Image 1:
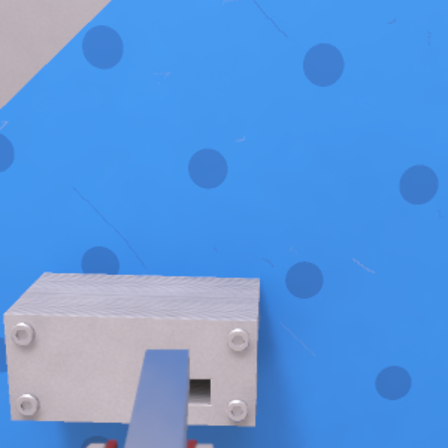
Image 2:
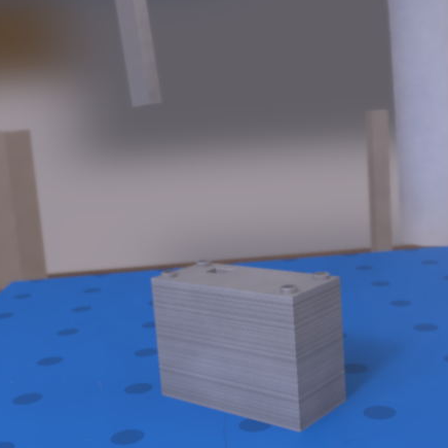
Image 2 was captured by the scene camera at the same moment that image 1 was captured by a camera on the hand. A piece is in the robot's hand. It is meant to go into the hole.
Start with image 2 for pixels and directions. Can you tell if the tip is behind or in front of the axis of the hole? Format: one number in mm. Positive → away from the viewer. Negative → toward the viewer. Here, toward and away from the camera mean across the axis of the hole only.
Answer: -23.6
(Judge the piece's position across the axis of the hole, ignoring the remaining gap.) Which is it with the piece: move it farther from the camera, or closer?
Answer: Move it farther from the camera, 23.6 mm.
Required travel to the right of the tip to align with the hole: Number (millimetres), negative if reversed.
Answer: 23.2
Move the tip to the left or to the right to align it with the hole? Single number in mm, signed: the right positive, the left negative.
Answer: 23.2
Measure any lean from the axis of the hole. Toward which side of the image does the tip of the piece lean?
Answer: Right
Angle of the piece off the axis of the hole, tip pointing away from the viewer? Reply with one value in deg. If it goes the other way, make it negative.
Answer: -1
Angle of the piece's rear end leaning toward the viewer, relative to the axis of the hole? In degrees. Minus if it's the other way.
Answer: -1
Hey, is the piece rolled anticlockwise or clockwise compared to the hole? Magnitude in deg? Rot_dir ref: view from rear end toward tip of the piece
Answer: Anticlockwise, 2°
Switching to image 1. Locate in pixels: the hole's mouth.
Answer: (193, 391)
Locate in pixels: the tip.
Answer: (167, 364)
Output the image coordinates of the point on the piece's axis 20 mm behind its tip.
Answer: (164, 393)
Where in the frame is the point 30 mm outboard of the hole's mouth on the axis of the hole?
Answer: (184, 430)
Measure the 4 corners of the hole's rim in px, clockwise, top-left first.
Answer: (175, 378), (210, 379), (210, 404), (175, 403)
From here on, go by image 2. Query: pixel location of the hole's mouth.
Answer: (218, 270)
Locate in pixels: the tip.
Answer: (147, 105)
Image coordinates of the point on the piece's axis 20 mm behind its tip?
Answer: (138, 51)
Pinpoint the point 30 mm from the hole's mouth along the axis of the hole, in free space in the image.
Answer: (213, 202)
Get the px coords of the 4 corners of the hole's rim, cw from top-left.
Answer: (203, 271), (215, 267), (233, 269), (222, 273)
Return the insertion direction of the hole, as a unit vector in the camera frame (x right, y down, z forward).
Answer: [0.07, 0.98, 0.17]
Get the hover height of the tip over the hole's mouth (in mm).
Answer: 72.0 mm
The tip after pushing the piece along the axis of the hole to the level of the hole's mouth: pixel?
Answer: (164, 288)
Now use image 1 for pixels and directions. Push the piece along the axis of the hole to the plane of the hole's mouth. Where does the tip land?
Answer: (193, 283)
